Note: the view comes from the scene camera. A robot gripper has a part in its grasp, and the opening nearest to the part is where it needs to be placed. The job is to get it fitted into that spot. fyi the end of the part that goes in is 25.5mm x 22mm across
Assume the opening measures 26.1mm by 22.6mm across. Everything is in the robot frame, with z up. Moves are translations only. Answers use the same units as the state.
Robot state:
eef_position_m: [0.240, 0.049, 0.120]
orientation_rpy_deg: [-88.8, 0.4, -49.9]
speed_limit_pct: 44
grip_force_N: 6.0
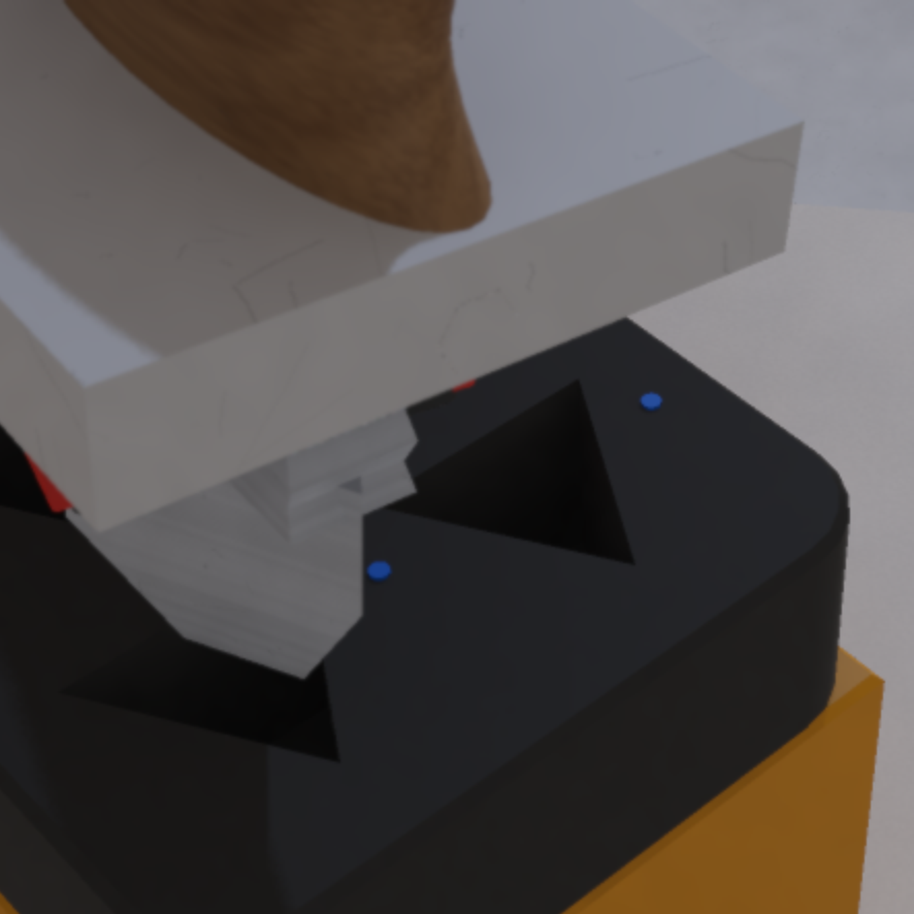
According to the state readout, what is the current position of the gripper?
[0.240, 0.049, 0.120]

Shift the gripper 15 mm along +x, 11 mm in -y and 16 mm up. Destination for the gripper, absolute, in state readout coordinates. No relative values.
[0.255, 0.038, 0.136]

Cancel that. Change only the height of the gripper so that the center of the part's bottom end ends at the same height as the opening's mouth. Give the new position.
[0.240, 0.049, 0.112]
